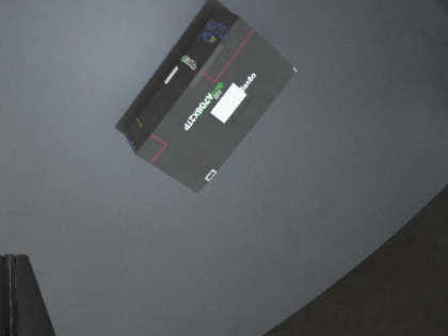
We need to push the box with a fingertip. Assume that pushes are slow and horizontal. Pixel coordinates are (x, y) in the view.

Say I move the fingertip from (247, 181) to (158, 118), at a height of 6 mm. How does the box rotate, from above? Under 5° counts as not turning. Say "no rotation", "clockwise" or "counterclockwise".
clockwise
